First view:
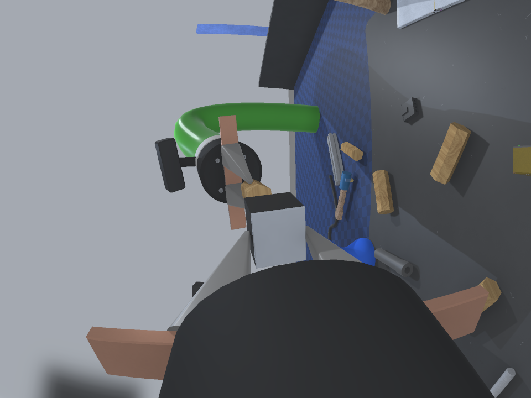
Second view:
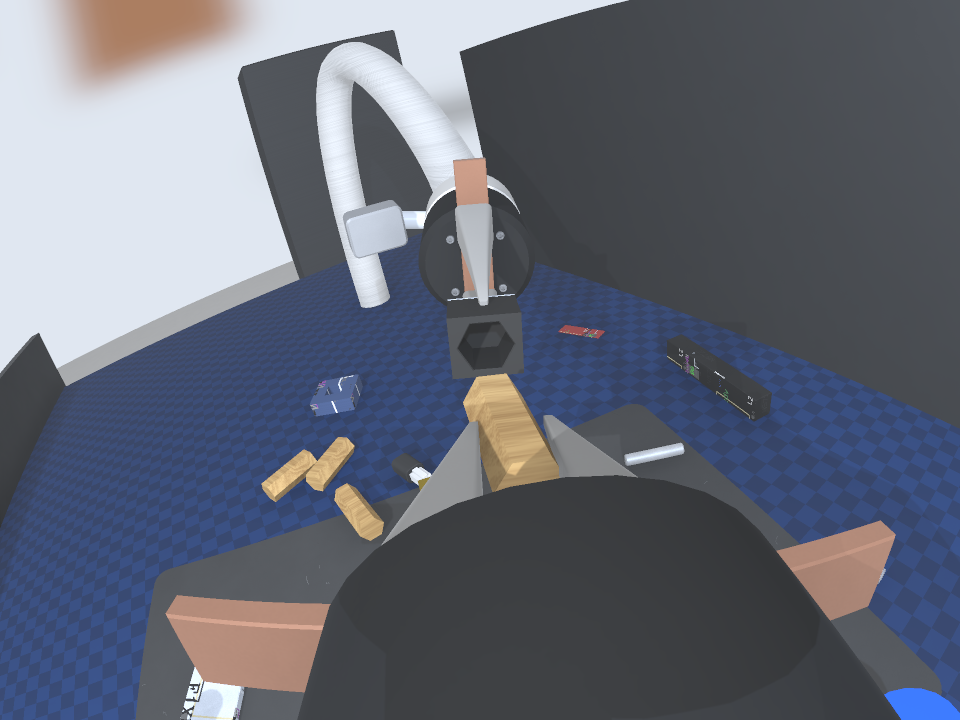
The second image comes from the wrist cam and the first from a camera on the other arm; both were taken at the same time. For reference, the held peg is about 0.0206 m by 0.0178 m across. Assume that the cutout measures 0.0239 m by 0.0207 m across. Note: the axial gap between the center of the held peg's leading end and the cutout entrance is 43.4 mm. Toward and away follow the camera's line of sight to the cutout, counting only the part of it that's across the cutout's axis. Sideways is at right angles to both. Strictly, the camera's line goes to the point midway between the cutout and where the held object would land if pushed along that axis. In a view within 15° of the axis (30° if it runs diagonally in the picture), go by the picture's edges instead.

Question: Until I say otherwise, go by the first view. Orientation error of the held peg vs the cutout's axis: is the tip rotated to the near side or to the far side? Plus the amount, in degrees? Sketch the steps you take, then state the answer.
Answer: Tip at (260, 197)
50 mm back along its center line: (251, 189)
If it were straight, that would be at (250, 181)
The difference has a component of 6.7 px to the far side
At about 1.06 px/mm, that's 6.7 / 1.06 = 6.3 mm
Its tail end leans asin(6.3 / 50) = 7° that way, so its tip points to the near side
=> Near side, 7 degrees
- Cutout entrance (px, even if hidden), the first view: (269, 219)
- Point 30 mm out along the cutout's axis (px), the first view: (260, 203)
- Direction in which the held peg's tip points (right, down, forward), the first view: [0.17, 0.15, -0.97]
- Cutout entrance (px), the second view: (486, 346)
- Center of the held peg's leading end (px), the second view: (492, 398)
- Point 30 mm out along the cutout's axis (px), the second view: (490, 376)
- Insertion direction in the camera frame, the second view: [-0.03, -0.39, 0.92]
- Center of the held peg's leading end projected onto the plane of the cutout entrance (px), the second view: (486, 351)
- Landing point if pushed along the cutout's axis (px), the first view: (272, 218)

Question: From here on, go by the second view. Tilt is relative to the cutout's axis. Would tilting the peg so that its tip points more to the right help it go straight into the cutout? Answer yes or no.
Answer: yes
